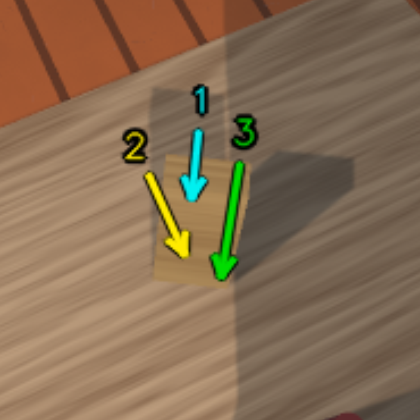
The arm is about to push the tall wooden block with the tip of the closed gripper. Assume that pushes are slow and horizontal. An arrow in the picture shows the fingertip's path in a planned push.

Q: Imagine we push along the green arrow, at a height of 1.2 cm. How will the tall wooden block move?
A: It slides, and turns clockwise by about 60° (seen from above).
